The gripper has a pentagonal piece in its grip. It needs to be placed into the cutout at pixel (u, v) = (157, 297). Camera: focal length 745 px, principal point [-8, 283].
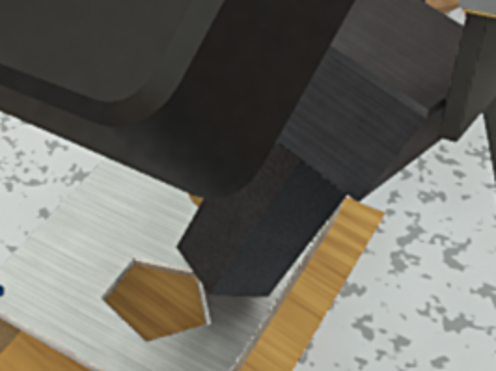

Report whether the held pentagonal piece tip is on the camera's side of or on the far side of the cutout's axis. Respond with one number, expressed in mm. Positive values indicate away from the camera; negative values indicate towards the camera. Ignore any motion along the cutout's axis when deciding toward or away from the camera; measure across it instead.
13.2
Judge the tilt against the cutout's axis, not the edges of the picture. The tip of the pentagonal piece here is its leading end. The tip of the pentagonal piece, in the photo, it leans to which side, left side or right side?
left
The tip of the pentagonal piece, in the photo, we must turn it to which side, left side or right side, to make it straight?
right
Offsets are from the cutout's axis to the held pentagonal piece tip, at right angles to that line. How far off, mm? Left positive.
-16.3 mm
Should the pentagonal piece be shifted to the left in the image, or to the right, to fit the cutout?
It should be shifted to the left.
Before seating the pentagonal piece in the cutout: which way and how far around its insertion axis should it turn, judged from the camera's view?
counterclockwise 12°
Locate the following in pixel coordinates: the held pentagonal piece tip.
[226, 262]
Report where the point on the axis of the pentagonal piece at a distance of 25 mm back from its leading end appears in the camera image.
[266, 201]
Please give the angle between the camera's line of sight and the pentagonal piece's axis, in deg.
49°
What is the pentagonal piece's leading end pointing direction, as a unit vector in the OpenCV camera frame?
[-0.19, 0.62, 0.76]
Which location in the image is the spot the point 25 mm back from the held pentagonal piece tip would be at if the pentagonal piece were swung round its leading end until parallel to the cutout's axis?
[244, 200]
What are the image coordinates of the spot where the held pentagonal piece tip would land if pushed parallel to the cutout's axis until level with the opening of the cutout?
[222, 276]
